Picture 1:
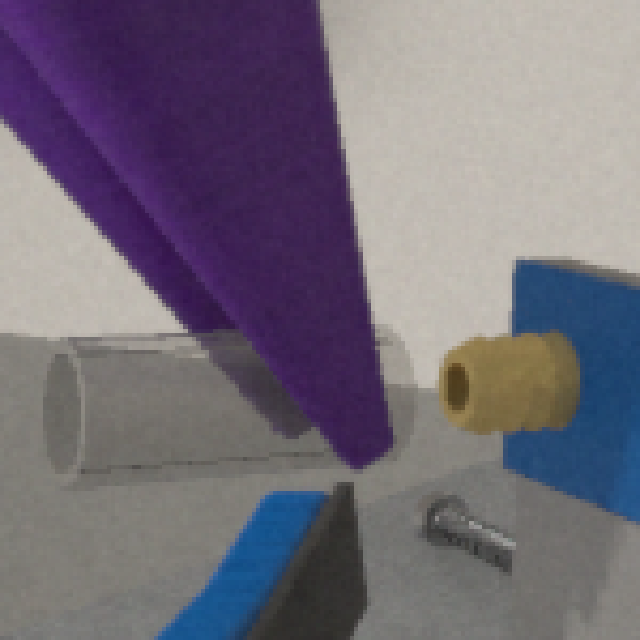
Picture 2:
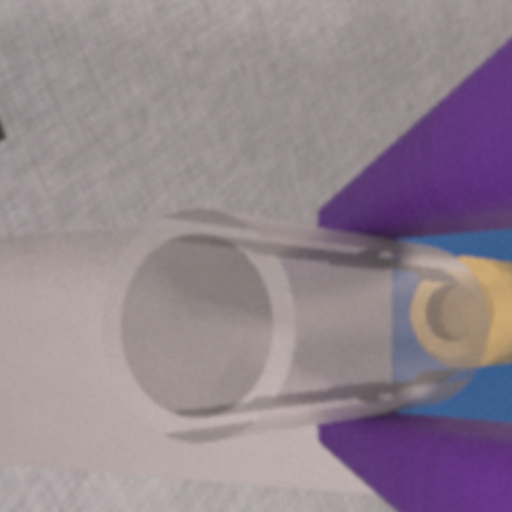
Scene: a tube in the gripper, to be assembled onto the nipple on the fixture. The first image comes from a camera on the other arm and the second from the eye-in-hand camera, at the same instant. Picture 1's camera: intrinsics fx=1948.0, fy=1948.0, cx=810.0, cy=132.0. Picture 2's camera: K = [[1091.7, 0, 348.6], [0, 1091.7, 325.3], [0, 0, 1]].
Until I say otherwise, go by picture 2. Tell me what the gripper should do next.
Shift the tube 2 mm up in the image. Then slide it straight on.
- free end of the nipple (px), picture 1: [456, 387]
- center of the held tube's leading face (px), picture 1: [385, 394]
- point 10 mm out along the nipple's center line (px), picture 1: [393, 391]
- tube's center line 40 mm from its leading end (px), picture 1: [93, 411]
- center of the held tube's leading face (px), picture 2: [413, 325]
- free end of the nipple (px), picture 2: [451, 312]
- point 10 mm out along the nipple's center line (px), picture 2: [419, 312]
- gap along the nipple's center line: 12 mm
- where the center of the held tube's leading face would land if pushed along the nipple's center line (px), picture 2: [452, 324]
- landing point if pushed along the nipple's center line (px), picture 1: [462, 388]
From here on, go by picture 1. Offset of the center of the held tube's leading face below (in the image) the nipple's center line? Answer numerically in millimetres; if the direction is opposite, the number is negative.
0
